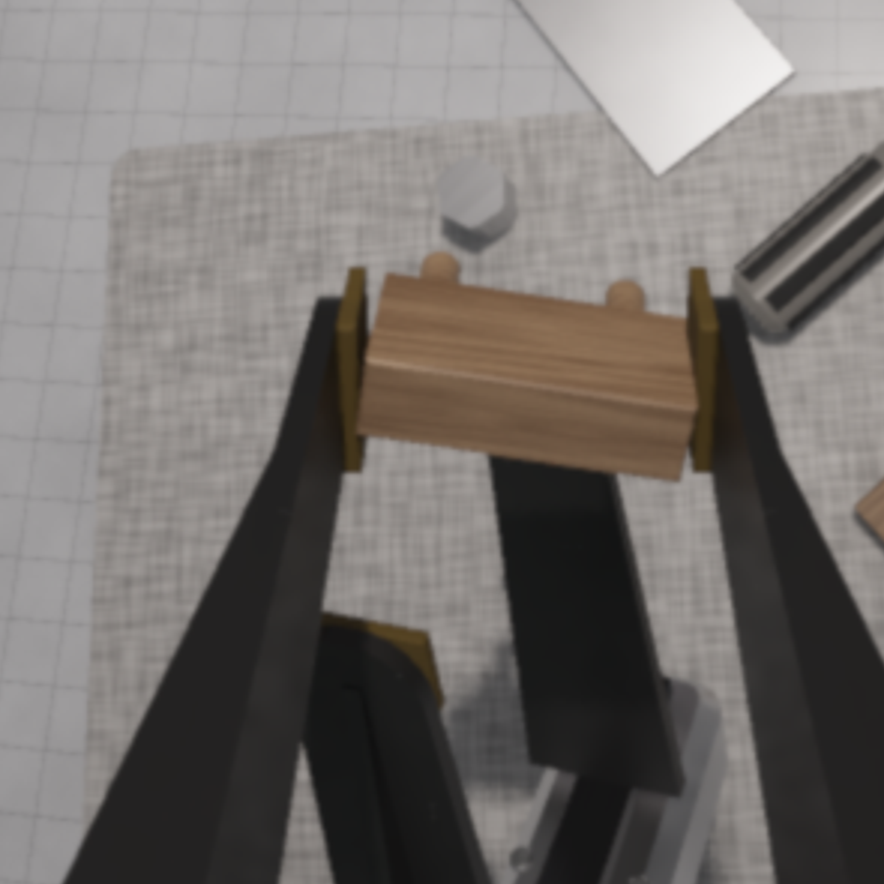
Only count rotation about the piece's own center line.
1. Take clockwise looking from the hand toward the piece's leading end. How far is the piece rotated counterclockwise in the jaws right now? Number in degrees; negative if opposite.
-8.8
